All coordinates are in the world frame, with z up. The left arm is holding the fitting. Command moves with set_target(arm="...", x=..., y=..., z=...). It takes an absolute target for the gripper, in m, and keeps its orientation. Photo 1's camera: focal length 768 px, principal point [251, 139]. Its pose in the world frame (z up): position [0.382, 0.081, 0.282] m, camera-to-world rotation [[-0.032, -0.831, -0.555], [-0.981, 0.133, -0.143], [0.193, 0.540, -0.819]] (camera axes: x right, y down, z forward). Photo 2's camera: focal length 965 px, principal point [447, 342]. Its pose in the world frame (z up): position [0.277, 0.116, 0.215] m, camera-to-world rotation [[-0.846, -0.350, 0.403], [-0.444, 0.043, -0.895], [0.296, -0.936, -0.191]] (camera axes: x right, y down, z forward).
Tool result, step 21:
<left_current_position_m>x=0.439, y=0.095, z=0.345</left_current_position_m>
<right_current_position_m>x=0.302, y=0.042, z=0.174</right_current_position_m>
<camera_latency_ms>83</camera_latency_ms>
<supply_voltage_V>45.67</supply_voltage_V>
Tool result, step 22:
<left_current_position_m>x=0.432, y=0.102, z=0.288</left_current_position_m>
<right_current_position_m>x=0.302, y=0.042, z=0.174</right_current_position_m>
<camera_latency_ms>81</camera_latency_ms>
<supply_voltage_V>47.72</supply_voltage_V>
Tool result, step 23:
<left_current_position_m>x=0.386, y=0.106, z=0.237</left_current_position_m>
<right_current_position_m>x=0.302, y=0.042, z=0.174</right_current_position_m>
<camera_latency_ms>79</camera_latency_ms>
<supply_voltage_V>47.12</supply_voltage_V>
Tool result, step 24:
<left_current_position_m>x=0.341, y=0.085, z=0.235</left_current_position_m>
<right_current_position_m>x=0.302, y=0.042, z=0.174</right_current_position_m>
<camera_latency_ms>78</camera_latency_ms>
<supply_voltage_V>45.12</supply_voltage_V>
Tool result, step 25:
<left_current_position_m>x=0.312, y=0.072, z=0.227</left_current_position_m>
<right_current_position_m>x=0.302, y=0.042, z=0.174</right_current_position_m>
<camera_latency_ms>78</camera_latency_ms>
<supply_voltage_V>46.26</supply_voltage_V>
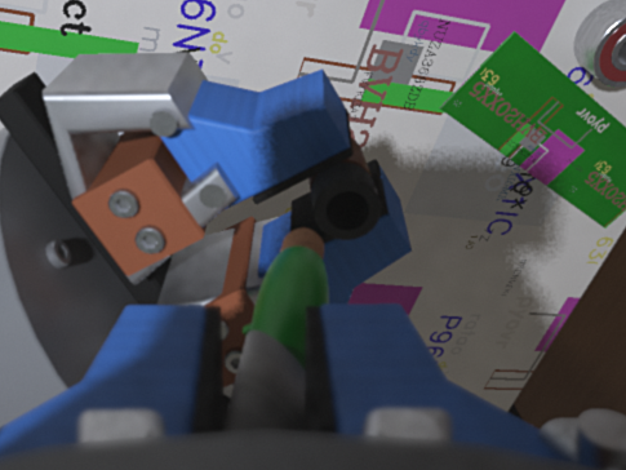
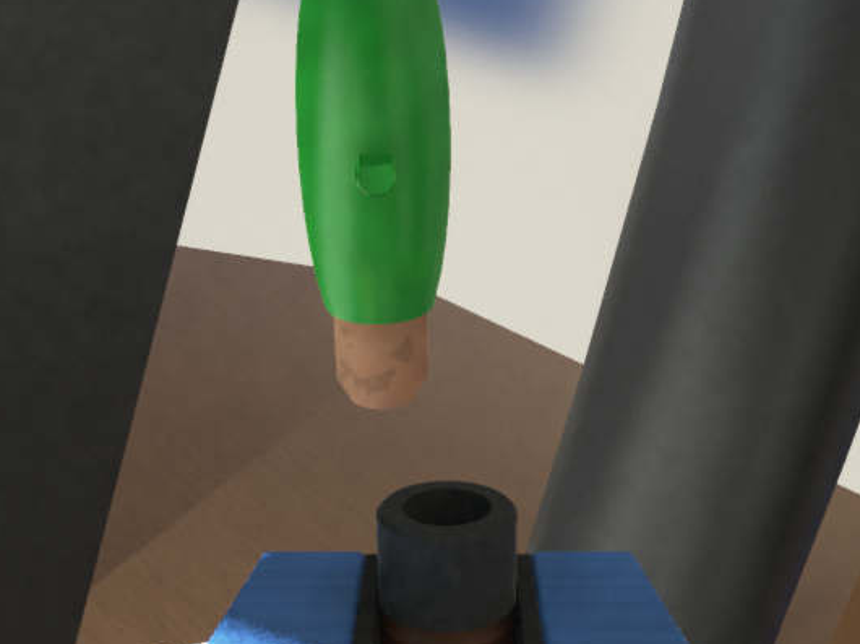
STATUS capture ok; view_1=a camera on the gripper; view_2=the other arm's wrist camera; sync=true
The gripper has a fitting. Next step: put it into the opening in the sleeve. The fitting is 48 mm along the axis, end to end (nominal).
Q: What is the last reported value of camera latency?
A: 78 ms
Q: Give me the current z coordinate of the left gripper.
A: 0.227
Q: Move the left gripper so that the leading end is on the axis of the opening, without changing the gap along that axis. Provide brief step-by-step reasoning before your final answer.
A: Now at x=0.312, y=0.072, z=0.227
Move by x=-0.001, y=-0.007, z=0.002
x: 0.312 - 0.001 = 0.311
y: 0.072 - 0.007 = 0.065
z: 0.227 + 0.002 = 0.229
Answer: set_target(arm="left", x=0.311, y=0.065, z=0.229)
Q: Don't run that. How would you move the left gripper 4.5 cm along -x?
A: set_target(arm="left", x=0.267, y=0.072, z=0.227)
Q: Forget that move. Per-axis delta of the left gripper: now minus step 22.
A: x=-0.120, y=-0.030, z=-0.061
